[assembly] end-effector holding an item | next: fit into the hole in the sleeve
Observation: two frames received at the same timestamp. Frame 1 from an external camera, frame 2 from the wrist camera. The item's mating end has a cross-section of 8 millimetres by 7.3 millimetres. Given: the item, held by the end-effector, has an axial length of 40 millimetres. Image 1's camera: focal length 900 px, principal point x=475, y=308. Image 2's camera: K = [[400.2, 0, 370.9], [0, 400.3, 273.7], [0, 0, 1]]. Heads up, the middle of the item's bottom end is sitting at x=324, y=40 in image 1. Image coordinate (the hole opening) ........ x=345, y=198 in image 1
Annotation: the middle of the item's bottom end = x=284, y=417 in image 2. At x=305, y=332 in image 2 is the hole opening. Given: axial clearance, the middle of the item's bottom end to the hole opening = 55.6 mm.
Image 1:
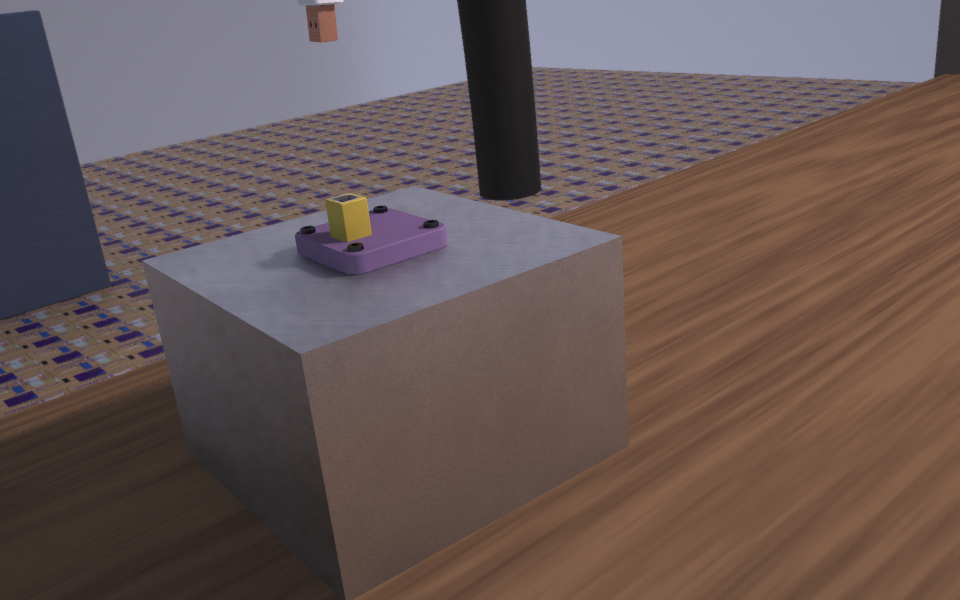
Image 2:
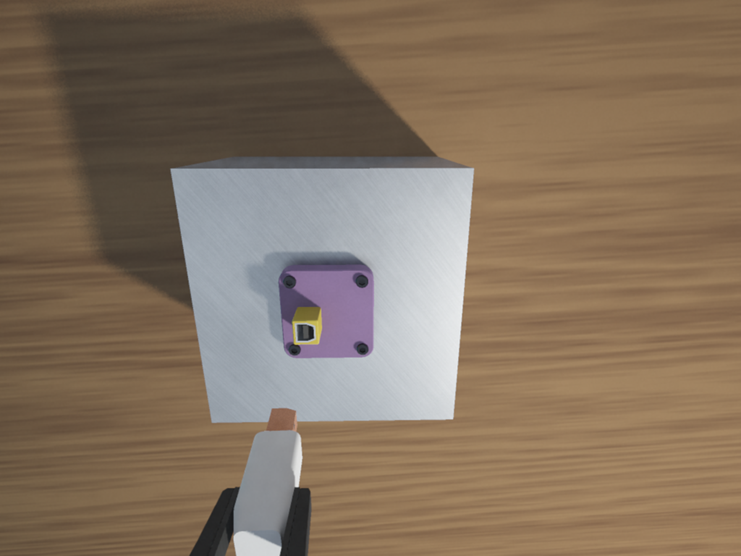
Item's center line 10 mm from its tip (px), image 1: x=321, y=10
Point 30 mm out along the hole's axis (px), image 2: x=294, y=371
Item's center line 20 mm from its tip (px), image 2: x=274, y=470
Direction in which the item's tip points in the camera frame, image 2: [-0.06, -0.36, 0.93]
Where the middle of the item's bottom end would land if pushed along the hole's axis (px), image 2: x=307, y=333
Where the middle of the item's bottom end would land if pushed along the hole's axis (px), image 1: x=348, y=197
